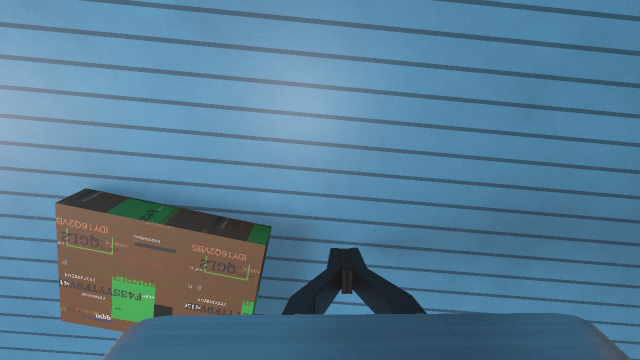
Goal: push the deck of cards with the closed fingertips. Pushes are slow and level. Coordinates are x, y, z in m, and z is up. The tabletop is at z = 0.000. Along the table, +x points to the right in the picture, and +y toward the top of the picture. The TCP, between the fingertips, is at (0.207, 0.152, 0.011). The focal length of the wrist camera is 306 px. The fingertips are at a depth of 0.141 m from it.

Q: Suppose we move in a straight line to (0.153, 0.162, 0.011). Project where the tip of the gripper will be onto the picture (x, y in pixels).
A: (226, 238)

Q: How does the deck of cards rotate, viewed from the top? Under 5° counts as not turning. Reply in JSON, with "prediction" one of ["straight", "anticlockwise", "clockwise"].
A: {"prediction": "anticlockwise"}
